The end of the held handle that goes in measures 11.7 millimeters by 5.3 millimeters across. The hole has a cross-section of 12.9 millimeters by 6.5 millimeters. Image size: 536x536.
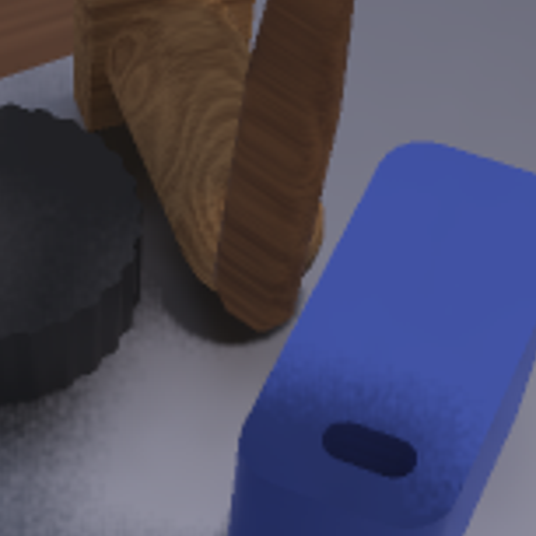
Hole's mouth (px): [369, 449]
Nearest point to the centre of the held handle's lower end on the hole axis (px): [387, 371]
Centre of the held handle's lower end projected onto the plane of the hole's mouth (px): [240, 392]
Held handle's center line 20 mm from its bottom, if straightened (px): [262, 200]
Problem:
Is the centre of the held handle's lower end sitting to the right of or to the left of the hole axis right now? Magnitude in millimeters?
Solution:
18.1 mm left
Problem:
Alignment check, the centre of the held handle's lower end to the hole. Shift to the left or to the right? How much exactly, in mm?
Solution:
18.1 mm right
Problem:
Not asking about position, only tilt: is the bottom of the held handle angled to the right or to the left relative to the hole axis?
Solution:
Left
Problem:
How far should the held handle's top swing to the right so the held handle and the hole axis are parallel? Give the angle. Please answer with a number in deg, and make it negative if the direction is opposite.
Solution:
-3
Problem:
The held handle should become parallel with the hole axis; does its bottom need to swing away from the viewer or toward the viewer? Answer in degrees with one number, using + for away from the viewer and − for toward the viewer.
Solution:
-1
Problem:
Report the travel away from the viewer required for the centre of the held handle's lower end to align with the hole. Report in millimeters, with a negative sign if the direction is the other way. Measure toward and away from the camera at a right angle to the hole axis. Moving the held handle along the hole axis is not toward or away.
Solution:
-6.1
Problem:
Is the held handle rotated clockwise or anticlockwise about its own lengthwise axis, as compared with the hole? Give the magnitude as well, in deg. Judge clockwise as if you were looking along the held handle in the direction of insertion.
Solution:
16° clockwise
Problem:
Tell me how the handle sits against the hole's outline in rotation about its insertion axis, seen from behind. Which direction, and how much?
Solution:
Clockwise, 16 degrees
